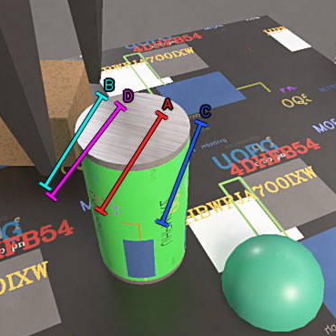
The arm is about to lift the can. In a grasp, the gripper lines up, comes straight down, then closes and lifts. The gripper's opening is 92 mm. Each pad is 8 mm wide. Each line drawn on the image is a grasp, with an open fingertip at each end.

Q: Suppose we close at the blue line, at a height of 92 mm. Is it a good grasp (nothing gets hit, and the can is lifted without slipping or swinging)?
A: No.
